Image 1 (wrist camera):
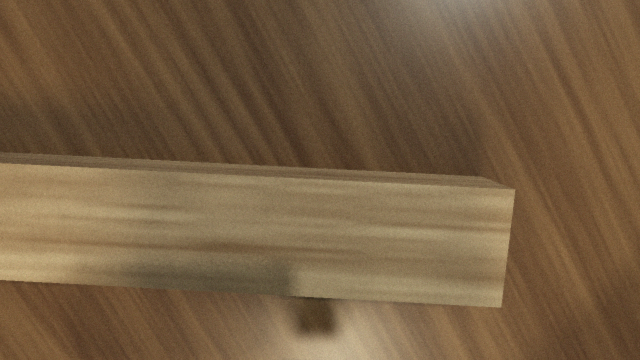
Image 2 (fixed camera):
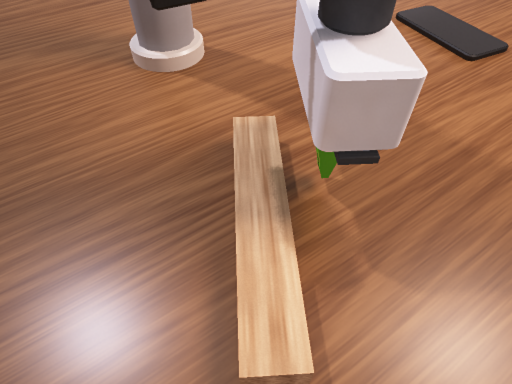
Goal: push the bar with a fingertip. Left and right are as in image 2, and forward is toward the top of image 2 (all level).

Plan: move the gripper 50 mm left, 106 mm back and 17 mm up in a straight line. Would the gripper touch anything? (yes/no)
yes
